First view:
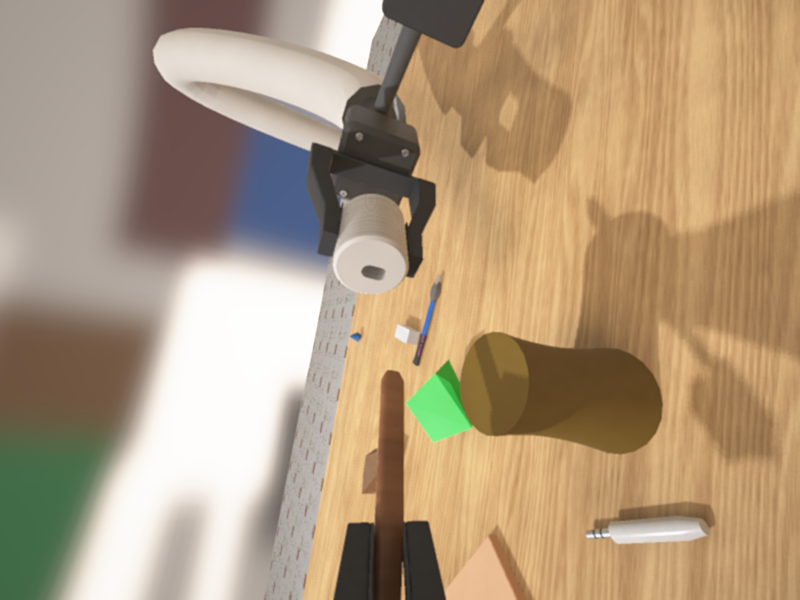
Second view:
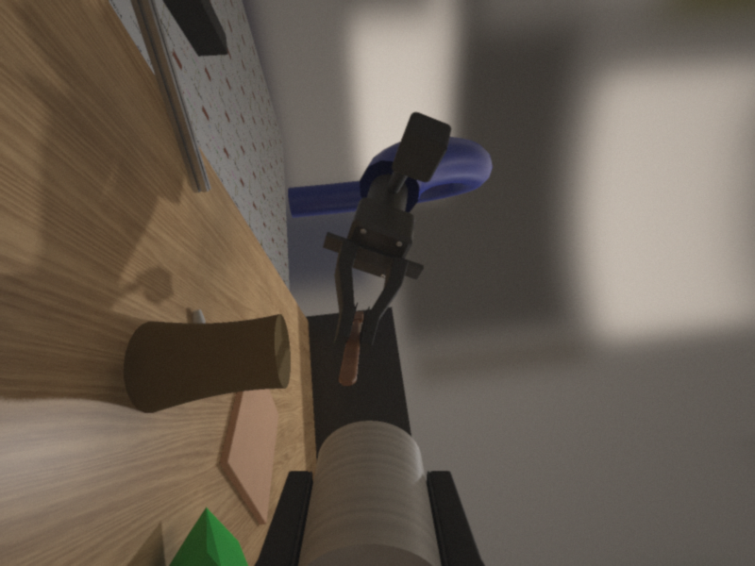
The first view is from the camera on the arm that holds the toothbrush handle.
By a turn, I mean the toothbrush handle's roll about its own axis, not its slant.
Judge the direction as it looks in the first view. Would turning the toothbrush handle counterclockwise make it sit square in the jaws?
yes
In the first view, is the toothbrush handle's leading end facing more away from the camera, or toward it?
away
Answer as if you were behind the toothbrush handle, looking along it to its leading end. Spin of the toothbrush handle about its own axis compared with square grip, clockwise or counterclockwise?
clockwise
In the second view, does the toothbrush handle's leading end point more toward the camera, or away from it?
toward
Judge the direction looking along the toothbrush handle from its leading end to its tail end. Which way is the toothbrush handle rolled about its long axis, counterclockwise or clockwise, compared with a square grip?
counterclockwise
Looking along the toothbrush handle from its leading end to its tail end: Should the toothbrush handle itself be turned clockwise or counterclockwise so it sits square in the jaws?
clockwise
